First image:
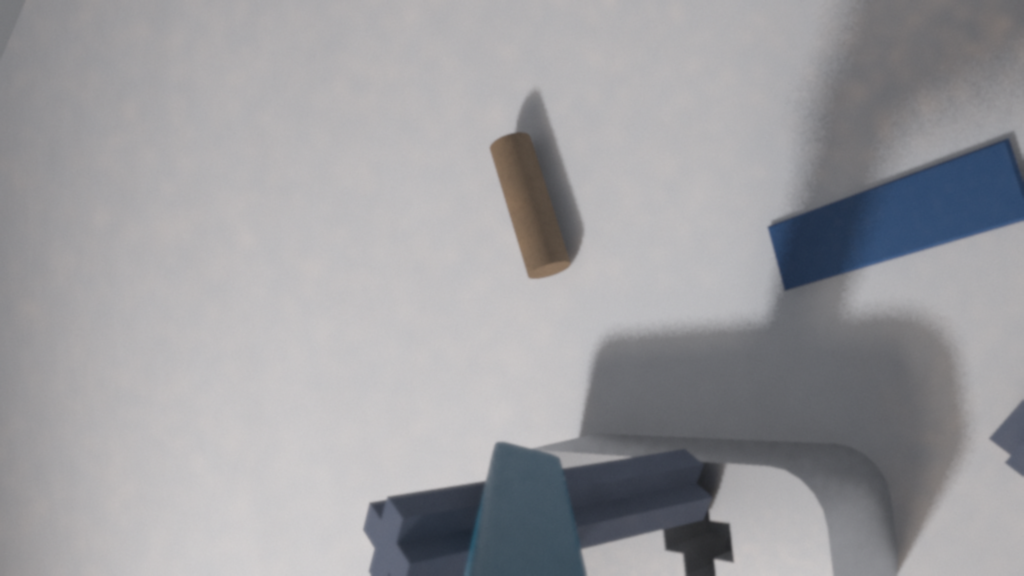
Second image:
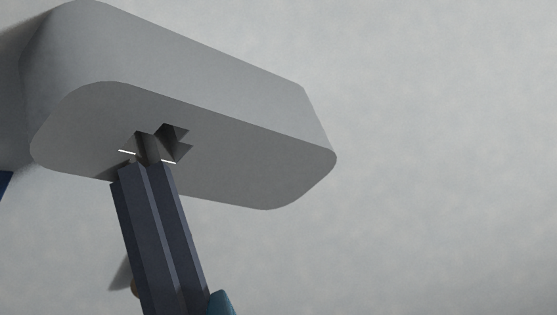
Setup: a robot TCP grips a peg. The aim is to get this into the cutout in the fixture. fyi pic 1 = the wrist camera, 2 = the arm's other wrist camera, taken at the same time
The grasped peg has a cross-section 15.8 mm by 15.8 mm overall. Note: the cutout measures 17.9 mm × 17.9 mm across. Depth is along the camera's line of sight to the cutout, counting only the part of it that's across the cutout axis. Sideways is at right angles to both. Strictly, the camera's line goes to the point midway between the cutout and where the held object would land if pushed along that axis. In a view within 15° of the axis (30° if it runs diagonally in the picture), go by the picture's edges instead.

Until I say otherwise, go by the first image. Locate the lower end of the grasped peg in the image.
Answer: (682, 486)
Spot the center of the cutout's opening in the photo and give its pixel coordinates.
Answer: (696, 537)
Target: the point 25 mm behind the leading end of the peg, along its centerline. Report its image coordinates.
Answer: (598, 503)
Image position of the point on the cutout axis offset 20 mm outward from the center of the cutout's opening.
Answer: (637, 560)
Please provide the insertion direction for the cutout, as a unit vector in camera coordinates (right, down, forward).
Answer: [0.75, -0.03, 0.66]
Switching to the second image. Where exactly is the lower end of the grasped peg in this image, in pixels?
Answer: (140, 176)
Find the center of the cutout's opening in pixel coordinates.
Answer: (157, 148)
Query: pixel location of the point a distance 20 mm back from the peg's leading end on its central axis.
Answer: (158, 240)
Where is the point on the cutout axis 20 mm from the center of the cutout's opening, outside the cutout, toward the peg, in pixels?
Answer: (174, 210)
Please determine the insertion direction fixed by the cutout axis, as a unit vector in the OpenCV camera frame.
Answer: [-0.32, -0.78, 0.53]
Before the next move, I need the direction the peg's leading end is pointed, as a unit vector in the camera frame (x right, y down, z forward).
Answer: [-0.34, -0.83, 0.44]
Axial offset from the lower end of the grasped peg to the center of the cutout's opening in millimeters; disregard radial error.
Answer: 1.0 mm
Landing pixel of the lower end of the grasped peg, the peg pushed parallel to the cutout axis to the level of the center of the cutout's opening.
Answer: (139, 173)
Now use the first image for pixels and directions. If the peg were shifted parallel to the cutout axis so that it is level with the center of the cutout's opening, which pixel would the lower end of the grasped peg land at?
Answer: (684, 485)
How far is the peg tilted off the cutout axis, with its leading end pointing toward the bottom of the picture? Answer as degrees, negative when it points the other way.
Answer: +5
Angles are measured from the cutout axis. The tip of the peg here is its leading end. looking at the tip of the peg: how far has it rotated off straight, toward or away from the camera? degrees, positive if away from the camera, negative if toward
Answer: -3°
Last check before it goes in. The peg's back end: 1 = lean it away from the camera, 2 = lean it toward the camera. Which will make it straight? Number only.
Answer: 2
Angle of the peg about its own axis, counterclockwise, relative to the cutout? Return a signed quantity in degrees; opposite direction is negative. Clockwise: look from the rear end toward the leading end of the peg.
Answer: -31
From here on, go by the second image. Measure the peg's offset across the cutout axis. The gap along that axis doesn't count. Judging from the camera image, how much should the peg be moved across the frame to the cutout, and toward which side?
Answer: 6.3 mm toward the right
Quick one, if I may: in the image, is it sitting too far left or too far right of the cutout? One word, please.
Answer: left
